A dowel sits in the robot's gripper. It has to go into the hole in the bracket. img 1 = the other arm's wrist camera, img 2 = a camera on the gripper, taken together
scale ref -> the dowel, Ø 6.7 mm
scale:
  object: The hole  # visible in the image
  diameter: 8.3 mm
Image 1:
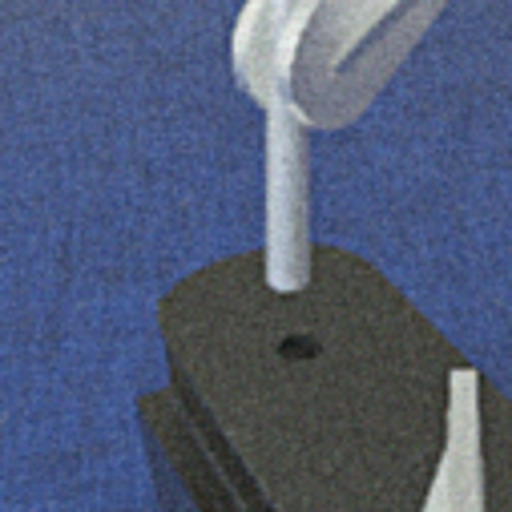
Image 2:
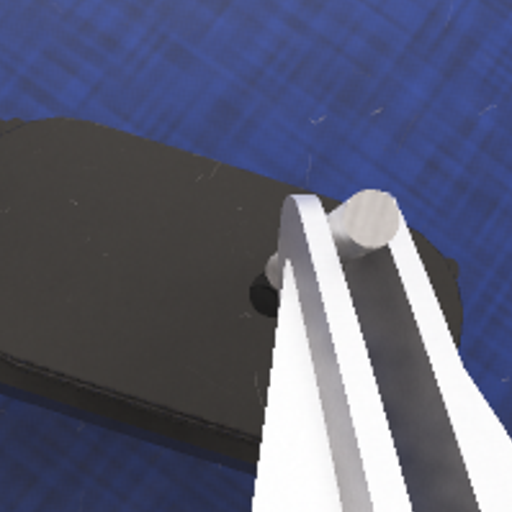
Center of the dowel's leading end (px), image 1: [288, 280]
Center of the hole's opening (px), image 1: [300, 347]
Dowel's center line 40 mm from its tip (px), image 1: [289, 56]
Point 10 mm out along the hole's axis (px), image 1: [296, 301]
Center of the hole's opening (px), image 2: [272, 294]
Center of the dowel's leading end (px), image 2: [286, 271]
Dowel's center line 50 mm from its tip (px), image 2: [354, 229]
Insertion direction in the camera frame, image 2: [-0.01, 0.17, 0.99]
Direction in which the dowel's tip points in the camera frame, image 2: [-0.01, 0.09, 1.00]
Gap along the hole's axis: 15.2 mm
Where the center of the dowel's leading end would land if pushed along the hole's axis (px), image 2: [272, 286]
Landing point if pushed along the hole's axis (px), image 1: [294, 351]

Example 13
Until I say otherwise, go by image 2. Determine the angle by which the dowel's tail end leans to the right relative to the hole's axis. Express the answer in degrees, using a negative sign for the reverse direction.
0

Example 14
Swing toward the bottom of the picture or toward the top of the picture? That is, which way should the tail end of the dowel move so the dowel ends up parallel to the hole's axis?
Up

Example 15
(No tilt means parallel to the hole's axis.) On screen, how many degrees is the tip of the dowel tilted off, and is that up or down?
4°, up

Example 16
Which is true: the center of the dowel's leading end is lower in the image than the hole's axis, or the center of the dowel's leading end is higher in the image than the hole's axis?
Higher

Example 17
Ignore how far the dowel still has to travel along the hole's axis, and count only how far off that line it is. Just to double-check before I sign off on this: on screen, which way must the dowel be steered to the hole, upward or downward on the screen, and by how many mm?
Downward, 1.5 mm
